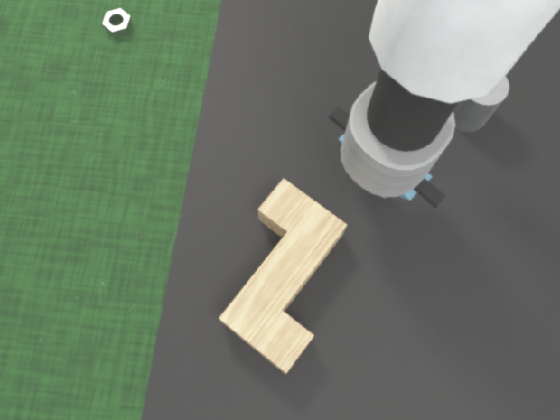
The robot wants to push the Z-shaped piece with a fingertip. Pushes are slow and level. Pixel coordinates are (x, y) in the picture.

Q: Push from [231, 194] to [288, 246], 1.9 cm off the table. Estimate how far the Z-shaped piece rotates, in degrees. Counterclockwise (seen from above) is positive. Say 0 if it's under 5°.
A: -13
